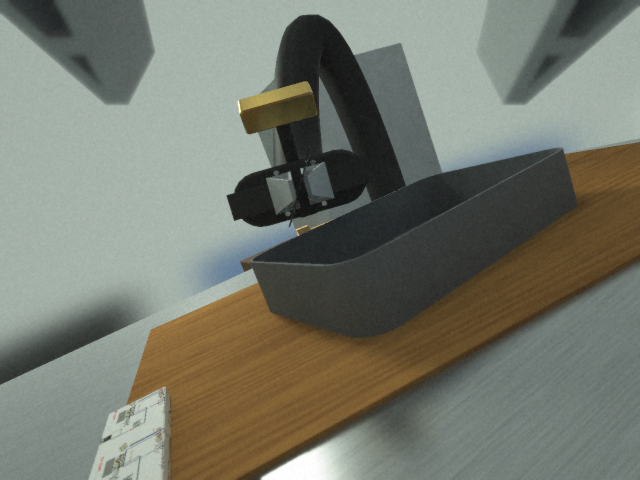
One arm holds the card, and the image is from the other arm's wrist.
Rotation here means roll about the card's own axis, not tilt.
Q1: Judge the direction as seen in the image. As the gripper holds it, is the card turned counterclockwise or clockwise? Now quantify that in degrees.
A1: Clockwise, 30°

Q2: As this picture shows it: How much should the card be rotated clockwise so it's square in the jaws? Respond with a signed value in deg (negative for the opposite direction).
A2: -30

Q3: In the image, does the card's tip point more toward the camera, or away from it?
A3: Toward

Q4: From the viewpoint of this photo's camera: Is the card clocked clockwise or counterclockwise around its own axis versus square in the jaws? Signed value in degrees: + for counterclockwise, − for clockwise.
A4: -30
